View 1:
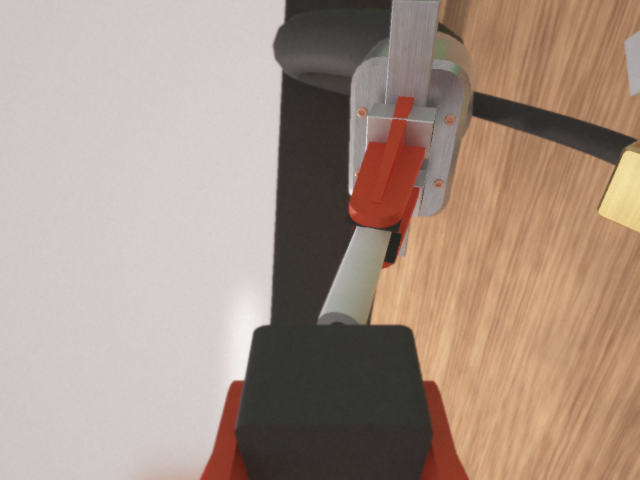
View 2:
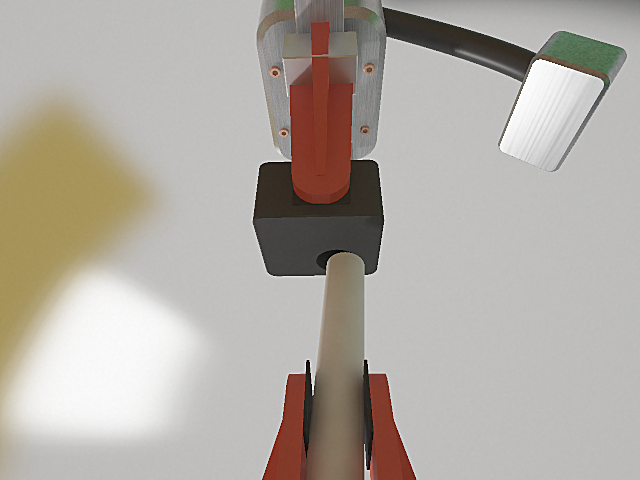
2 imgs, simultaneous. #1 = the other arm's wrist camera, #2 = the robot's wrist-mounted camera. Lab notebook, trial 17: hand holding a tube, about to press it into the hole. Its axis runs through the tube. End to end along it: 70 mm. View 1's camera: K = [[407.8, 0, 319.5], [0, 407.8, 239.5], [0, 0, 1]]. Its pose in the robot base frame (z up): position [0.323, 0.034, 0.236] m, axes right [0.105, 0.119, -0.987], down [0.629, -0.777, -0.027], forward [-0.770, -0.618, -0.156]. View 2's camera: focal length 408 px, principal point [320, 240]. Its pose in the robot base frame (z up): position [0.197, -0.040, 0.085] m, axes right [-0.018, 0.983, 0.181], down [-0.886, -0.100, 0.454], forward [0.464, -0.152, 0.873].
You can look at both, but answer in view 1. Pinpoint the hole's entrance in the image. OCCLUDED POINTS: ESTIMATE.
[302, 362]
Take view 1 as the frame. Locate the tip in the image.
[339, 329]
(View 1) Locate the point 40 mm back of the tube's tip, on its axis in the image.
[367, 247]
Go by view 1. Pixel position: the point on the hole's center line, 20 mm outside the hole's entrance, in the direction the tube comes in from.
[305, 305]
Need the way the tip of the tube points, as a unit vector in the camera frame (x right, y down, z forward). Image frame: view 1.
[-0.29, 0.54, -0.79]
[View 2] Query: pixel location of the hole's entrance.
[336, 260]
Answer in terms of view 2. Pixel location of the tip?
[345, 266]
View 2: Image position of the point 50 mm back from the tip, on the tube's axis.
[338, 405]
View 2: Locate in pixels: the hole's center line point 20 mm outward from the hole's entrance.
[337, 310]
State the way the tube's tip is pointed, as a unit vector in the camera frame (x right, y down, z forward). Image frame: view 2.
[0.08, -0.64, 0.76]
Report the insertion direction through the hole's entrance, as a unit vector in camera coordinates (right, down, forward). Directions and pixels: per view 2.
[0.00, -0.82, 0.57]
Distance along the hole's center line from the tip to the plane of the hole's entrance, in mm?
8.4 mm
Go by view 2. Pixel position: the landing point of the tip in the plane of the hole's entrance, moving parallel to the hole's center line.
[344, 245]
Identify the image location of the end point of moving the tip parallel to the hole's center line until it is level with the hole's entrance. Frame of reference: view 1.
[340, 355]
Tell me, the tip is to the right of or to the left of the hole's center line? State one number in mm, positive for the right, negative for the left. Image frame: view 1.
+9.9
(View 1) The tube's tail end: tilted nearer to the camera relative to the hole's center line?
No
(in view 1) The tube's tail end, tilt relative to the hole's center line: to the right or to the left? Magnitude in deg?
Right, 16°
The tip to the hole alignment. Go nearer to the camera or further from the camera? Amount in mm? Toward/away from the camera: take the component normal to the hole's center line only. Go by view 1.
Further, 3.3 mm
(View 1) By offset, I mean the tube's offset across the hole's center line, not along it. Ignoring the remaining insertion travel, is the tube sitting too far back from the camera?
No.
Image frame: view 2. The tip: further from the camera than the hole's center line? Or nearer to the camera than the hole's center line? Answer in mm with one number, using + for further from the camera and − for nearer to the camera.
-10.0
